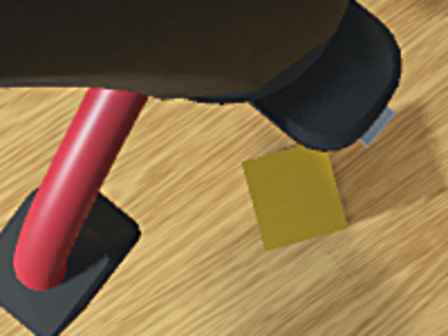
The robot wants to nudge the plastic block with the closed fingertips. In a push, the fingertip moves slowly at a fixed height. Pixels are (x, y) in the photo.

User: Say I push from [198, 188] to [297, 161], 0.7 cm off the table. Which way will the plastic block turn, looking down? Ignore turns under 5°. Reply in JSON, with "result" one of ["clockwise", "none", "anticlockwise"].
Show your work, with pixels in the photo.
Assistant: In the photo, it goes mostly right.
The center of mass is at [295, 195].
The push's line passes above the center of mass.
Pushing right, above the center of mass, turns it clockwise.
Answer: {"result": "clockwise"}
